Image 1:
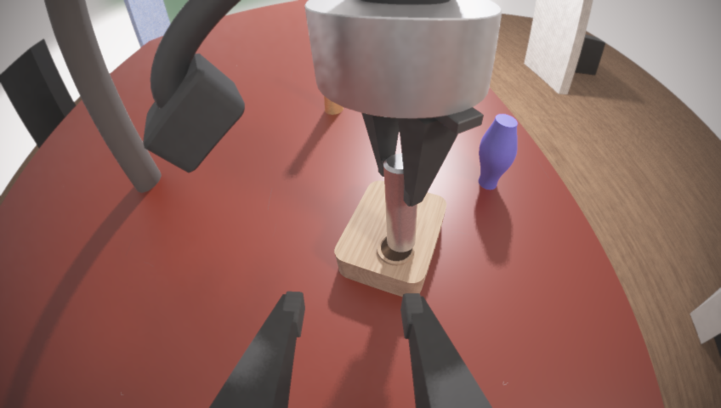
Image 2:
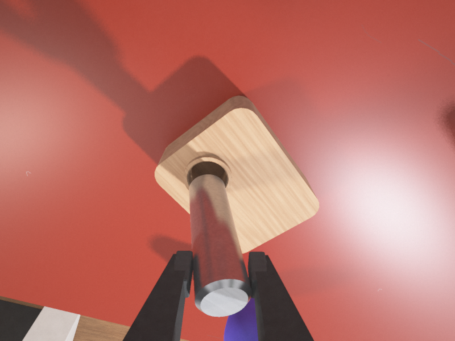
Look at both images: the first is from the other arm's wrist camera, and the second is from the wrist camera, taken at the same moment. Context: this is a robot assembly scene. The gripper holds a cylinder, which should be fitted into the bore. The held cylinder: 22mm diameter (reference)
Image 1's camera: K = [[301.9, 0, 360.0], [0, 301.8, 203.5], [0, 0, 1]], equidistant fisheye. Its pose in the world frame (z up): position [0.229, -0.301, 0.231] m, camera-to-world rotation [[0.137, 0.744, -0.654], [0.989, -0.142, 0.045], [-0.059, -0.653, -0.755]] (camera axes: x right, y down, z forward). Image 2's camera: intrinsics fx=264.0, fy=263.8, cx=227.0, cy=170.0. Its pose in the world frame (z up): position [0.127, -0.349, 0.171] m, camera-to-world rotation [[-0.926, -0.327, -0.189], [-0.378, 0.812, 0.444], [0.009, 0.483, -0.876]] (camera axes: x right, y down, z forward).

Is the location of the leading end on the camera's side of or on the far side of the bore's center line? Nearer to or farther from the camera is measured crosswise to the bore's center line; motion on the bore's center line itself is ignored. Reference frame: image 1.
far side
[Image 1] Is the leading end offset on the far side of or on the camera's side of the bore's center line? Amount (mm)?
2 mm to the far side
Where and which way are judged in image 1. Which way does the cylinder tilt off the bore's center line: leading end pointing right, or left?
right
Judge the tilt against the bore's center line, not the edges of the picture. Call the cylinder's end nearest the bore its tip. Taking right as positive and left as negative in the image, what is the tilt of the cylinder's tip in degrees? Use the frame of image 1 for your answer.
3°
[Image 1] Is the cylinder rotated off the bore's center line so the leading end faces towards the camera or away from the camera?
towards
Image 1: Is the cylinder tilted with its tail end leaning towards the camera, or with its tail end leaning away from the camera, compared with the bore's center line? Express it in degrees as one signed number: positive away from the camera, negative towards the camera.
8
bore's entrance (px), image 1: (396, 247)
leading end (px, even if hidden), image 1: (401, 242)
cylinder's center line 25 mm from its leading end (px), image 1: (401, 219)
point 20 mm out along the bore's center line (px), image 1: (397, 232)
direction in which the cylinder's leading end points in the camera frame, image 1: [0.09, 0.76, 0.65]
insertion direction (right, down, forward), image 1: [0.06, 0.65, 0.76]
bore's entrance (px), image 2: (207, 179)
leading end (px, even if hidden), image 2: (206, 187)
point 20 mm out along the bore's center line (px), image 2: (205, 197)
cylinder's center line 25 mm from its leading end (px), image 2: (210, 215)
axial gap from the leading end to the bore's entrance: 3 mm
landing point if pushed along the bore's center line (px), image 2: (207, 184)
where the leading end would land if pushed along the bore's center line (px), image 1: (401, 245)
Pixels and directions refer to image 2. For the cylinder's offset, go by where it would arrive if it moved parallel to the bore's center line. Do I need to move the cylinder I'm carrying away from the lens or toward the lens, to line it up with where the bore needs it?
I need to move it toward the lens.
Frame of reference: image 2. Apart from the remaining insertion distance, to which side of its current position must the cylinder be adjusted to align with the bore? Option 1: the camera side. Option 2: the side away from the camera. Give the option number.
1
